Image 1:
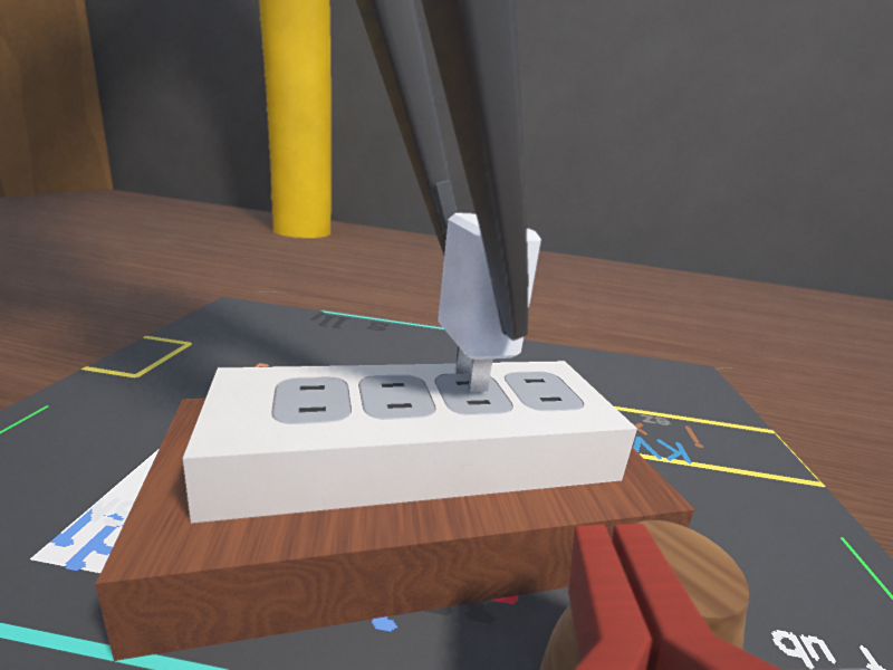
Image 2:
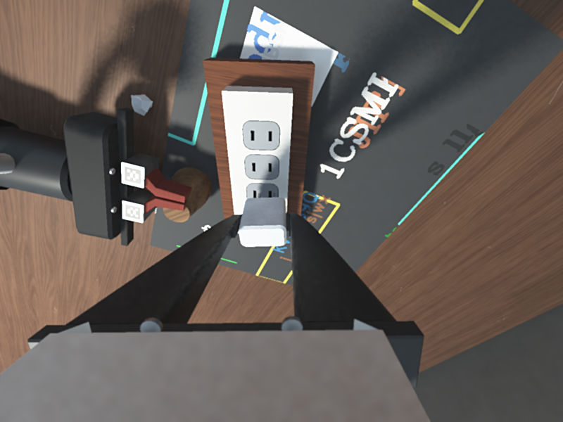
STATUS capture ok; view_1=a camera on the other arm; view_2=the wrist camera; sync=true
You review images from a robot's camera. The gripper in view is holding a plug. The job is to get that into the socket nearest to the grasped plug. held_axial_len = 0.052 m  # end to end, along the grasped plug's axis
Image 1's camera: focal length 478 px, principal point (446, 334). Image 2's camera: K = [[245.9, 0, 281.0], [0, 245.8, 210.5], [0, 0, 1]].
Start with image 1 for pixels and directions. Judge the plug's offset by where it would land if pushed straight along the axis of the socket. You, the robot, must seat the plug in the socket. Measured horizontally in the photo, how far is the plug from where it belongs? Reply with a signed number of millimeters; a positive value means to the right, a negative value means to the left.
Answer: -1.1 mm
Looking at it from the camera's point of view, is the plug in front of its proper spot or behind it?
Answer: behind
